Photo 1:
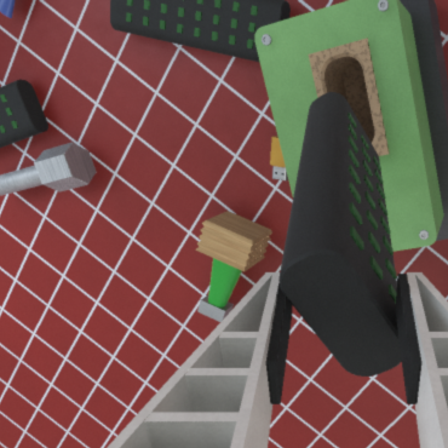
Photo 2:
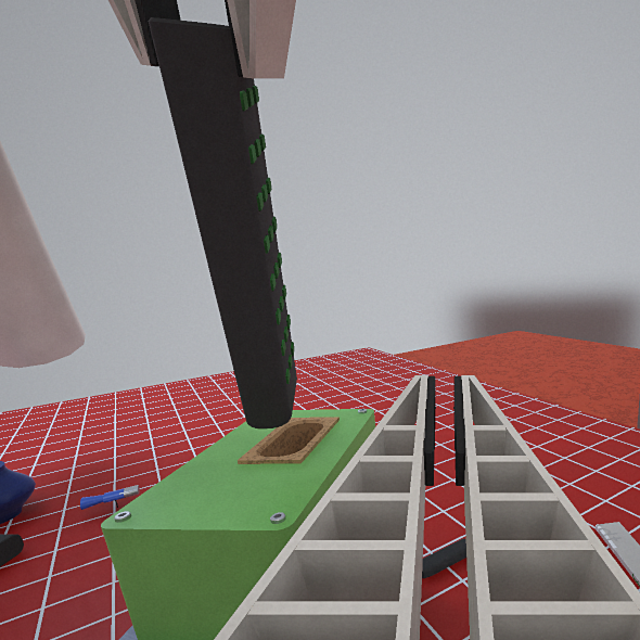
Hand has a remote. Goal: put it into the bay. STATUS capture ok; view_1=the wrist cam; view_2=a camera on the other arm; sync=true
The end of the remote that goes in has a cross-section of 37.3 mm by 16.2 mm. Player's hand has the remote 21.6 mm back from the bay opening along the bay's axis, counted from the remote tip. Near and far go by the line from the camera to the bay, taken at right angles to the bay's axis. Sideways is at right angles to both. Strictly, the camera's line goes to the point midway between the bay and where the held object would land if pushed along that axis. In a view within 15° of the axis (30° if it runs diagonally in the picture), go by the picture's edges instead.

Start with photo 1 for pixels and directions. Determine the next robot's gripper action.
Swing the remote's rear end 13° left and 16° up in the image, pivoting on its tip. Twist it 16° clockwise, as seen from its rear end. Move the remote 3 mm left and 12 mm up in the image. Then push it straight in.
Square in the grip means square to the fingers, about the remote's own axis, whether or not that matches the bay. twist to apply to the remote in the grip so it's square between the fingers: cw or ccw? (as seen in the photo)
cw
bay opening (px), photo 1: (349, 104)
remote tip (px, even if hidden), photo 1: (344, 137)
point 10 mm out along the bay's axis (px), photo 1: (343, 104)
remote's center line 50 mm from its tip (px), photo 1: (345, 192)
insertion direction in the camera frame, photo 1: [0.24, -0.32, 0.92]
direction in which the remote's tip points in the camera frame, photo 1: [0.00, -0.58, 0.81]
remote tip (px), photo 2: (273, 398)
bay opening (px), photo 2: (293, 436)
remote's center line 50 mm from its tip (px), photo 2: (250, 279)
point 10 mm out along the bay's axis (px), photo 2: (290, 414)
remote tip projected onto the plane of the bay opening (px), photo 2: (282, 448)
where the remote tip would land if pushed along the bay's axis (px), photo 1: (356, 134)
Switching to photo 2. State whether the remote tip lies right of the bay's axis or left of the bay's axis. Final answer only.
left
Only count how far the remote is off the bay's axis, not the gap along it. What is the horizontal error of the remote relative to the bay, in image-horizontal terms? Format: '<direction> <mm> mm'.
left 5 mm
